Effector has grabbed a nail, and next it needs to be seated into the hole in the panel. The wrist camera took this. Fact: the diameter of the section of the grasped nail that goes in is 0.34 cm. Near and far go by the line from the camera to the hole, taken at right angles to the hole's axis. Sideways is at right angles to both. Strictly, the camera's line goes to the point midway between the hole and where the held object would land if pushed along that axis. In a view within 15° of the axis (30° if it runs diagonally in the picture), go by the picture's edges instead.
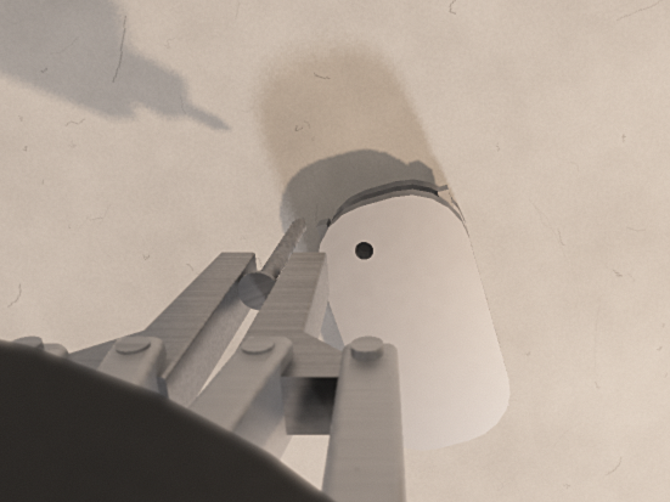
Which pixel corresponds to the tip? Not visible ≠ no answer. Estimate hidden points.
(303, 219)

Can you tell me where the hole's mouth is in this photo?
(364, 250)

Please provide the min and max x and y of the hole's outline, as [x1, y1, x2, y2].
[354, 241, 373, 259]

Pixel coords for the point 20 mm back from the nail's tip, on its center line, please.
(284, 248)

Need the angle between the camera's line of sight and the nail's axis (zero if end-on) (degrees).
22 degrees

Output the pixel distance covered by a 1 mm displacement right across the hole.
3.8

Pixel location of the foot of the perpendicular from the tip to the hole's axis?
(358, 271)

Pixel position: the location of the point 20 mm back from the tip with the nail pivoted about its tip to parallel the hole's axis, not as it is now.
(288, 242)

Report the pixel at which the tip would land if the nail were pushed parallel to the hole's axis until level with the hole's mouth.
(313, 202)

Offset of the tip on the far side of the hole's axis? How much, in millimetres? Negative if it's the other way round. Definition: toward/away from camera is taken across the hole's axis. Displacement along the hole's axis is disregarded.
-6.8

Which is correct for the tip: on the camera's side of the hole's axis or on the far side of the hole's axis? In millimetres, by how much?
Camera's side, 6.8 mm

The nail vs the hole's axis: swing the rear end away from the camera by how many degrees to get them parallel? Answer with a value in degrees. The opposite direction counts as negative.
-5

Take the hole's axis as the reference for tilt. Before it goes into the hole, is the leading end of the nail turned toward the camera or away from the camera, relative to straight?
toward

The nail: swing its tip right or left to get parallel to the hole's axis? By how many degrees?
Left, 1 degree
